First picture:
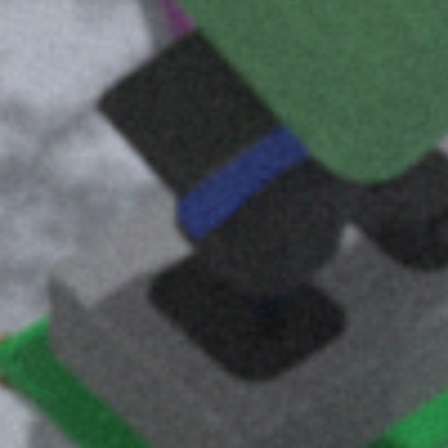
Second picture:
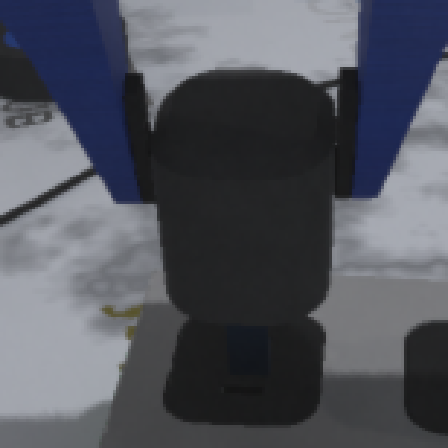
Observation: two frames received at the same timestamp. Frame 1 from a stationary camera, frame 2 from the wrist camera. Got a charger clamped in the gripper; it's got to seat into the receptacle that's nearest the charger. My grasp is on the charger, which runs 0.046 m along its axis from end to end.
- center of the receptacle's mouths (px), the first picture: (247, 305)
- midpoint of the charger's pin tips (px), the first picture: (245, 286)
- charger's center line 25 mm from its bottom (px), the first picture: (264, 197)
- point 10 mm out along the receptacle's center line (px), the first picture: (247, 265)
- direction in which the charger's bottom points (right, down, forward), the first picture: [-0.09, 0.65, 0.75]
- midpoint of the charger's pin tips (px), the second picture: (253, 345)
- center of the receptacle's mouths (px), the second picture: (246, 364)
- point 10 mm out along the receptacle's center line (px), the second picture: (244, 314)
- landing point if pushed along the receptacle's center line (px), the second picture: (253, 358)
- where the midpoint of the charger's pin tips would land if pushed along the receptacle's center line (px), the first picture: (245, 297)

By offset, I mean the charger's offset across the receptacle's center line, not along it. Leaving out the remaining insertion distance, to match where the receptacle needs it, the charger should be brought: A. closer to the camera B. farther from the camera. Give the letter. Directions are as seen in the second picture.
A

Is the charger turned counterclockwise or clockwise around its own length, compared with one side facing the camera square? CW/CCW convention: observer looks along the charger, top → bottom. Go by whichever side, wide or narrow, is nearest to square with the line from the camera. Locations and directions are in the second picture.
clockwise

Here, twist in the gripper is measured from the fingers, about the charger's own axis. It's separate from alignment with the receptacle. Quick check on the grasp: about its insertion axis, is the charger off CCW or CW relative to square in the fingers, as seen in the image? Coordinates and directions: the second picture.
CW

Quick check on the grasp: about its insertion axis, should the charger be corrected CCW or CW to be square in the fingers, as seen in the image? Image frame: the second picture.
CCW

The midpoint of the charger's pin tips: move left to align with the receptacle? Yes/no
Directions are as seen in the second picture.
yes

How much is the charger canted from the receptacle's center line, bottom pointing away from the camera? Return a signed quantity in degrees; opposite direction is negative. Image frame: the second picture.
10

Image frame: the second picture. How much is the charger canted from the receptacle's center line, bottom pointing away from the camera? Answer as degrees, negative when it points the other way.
10
